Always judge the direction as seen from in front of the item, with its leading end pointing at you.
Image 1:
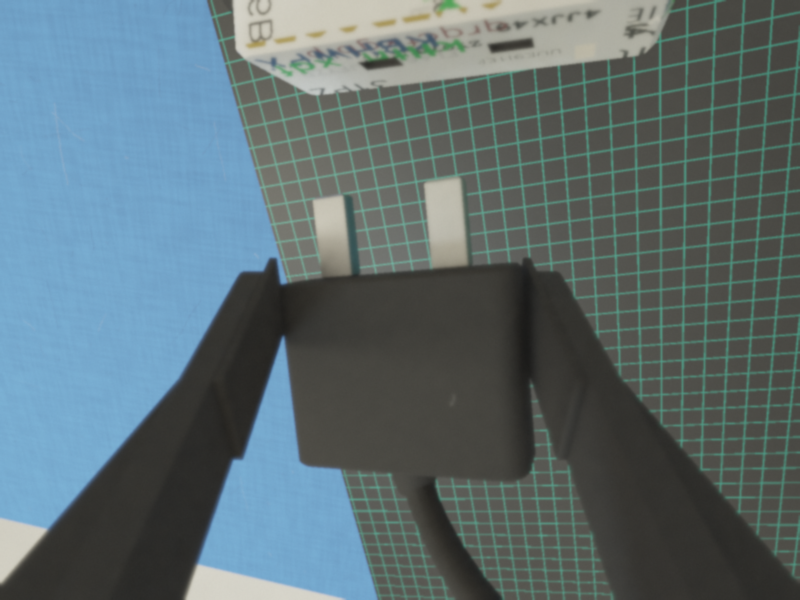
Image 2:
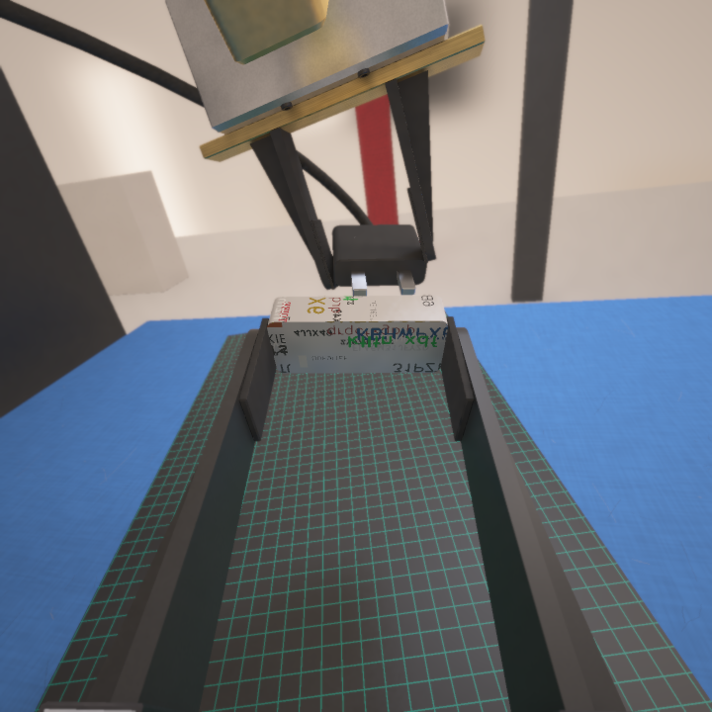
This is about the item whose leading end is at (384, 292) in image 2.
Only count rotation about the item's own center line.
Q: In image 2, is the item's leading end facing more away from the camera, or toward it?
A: toward
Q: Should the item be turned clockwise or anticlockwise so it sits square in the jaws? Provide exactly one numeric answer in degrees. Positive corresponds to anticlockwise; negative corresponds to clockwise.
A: 21
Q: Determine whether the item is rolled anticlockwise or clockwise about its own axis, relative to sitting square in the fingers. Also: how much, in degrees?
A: clockwise, 21°
